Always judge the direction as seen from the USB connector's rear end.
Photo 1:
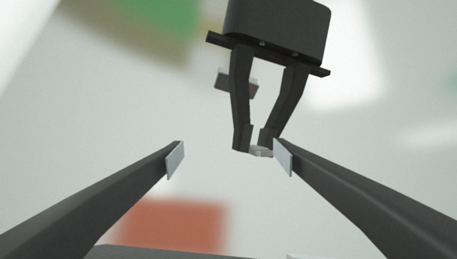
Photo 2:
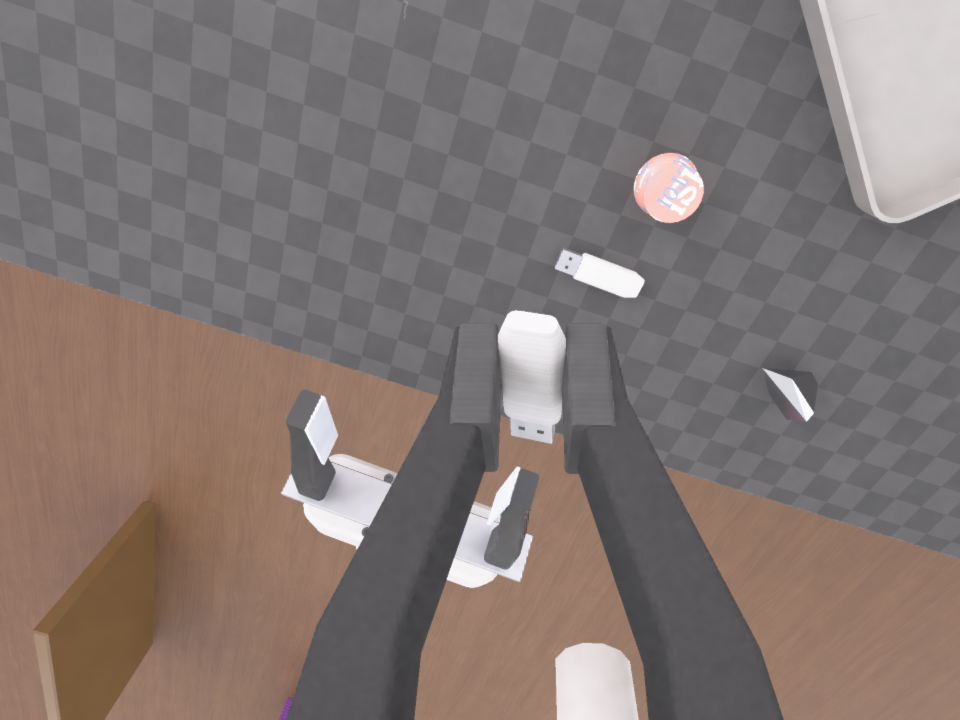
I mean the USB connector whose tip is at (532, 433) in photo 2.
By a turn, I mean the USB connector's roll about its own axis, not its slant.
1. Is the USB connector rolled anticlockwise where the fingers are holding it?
No

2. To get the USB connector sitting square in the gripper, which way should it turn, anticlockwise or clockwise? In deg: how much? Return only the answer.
Anticlockwise, 12.3°
